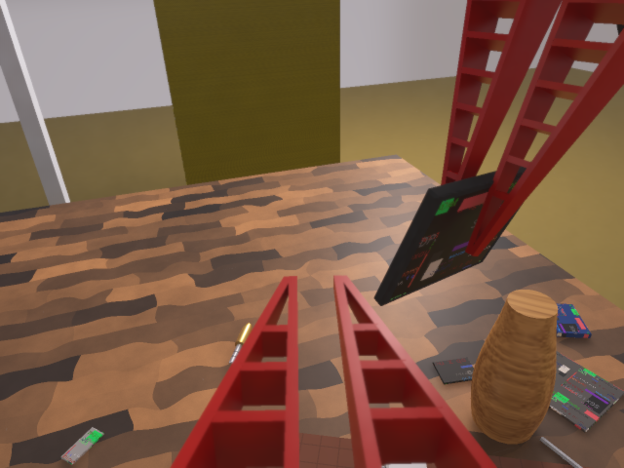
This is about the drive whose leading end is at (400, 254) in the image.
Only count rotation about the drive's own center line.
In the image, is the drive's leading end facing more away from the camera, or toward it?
Toward
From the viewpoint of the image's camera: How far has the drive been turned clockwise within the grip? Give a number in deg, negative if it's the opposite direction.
19
